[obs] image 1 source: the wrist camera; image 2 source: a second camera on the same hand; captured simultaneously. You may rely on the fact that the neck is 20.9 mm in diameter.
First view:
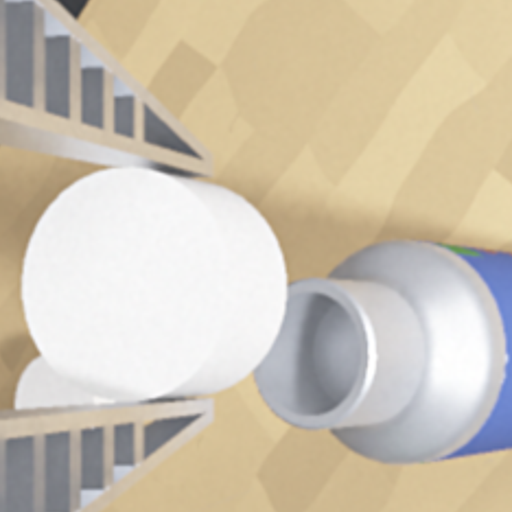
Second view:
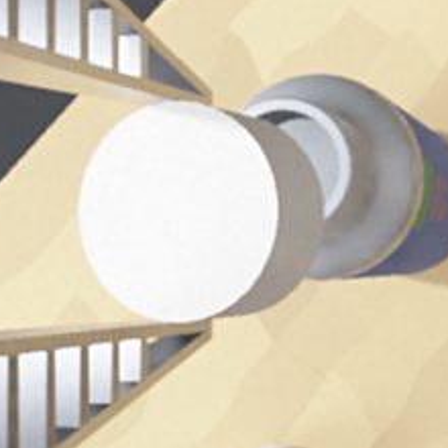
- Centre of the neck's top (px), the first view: (309, 354)
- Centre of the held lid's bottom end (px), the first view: (188, 289)
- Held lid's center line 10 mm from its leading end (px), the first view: (142, 285)
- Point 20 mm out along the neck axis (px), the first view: (211, 355)
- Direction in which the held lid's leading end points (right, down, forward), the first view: [0.25, 0.00, 0.97]
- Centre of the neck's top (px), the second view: (282, 166)
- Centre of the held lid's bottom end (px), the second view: (232, 215)
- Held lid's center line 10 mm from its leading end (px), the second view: (191, 212)
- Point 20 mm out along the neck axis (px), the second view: (241, 155)
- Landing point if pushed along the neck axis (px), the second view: (282, 221)
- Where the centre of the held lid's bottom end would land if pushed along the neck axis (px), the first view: (309, 294)

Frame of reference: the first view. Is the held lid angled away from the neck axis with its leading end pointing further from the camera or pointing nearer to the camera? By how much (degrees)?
Further, 11°

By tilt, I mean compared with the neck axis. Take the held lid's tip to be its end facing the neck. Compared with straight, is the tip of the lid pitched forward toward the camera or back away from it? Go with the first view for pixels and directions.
The tip is pitched back away from the camera.

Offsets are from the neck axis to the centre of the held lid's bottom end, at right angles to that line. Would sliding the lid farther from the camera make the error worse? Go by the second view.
No

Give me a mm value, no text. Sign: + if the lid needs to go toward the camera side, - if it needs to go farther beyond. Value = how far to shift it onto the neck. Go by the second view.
-1.6

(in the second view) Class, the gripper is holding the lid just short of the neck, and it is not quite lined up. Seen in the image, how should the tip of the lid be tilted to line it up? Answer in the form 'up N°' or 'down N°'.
down 2°
